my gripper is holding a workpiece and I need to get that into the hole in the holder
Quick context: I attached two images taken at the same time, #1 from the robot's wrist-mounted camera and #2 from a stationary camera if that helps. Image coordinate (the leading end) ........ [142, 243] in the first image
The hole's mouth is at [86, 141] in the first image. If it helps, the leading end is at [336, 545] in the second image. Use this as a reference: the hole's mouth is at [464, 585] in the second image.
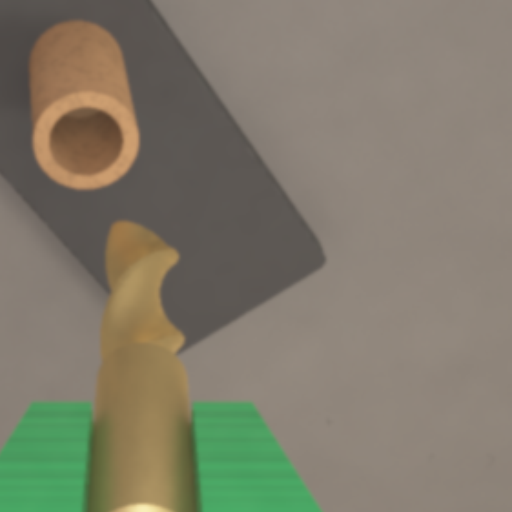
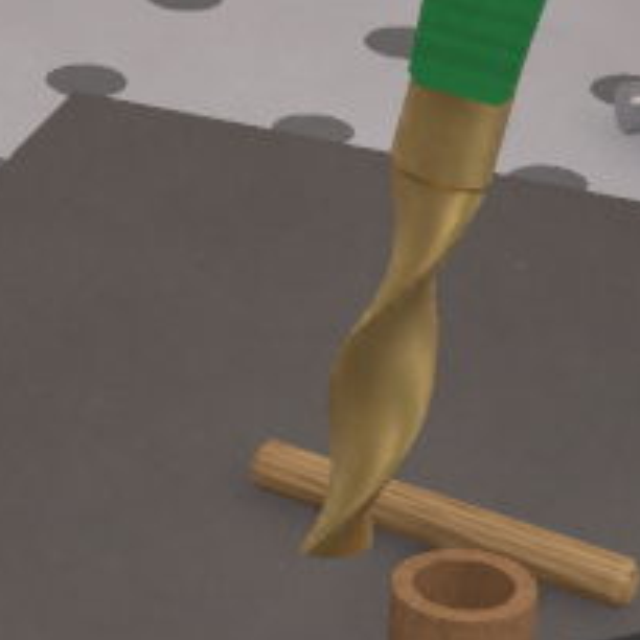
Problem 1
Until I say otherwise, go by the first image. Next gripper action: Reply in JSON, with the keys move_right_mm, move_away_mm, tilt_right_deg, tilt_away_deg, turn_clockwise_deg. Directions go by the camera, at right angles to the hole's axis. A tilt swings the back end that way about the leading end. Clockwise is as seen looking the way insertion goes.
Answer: {"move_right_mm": -6.3, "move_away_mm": -15.2, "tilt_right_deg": 4, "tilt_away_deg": 11, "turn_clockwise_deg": 0}

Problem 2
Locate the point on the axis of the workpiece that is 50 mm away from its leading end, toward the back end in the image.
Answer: [142, 394]

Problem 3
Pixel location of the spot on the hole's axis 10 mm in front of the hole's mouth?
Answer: [90, 172]

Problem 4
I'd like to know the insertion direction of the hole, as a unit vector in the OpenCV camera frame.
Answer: [-0.10, -0.67, 0.74]

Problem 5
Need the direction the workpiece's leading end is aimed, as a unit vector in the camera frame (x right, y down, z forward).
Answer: [0.00, -0.53, 0.85]

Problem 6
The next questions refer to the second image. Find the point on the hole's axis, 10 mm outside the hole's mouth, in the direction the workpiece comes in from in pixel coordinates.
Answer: [470, 507]

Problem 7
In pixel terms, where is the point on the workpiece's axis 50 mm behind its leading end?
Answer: [447, 140]

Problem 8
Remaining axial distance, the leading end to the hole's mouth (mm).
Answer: 8 mm

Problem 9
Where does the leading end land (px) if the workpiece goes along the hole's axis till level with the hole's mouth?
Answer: [332, 606]

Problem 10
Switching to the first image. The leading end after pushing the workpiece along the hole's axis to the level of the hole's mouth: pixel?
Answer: [137, 218]

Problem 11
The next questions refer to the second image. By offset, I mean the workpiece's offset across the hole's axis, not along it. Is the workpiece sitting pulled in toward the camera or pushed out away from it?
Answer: Pulled in toward the camera, 7 mm.
